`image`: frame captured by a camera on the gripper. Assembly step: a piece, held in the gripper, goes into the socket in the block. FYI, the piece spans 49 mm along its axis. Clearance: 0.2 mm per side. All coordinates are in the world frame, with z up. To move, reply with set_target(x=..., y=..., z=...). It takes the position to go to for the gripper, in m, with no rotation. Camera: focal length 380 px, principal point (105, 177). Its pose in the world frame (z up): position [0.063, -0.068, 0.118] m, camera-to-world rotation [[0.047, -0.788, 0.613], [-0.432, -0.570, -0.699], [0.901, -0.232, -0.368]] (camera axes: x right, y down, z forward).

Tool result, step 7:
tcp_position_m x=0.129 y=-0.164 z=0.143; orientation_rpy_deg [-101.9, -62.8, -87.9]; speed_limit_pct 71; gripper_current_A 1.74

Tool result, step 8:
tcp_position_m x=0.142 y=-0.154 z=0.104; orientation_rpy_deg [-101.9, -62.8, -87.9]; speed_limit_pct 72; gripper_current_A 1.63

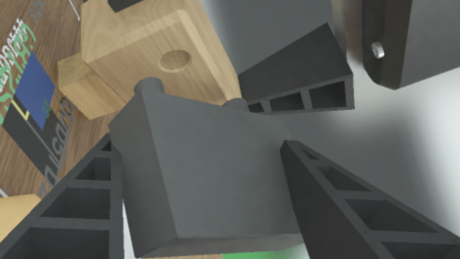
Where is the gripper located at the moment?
x=0.142 y=-0.154 z=0.104

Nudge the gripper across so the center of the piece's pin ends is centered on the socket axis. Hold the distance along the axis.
set_target(x=0.144, y=-0.160, z=0.104)

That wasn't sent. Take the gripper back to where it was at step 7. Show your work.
Now at x=0.142 y=-0.154 z=0.104
Move by x=-0.013 y=-0.010 z=0.039
x: 0.142 - 0.013 = 0.129
y: -0.154 - 0.010 = -0.164
z: 0.104 + 0.039 = 0.143
So: set_target(x=0.129, y=-0.164, z=0.143)

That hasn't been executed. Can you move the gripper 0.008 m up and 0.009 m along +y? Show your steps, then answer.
Now at x=0.142 y=-0.154 z=0.104
Move by x=0.000 y=0.009 z=0.008
x: 0.142 + 0.000 = 0.142
y: -0.154 + 0.009 = -0.145
z: 0.104 + 0.008 = 0.112
So: set_target(x=0.142, y=-0.145, z=0.112)
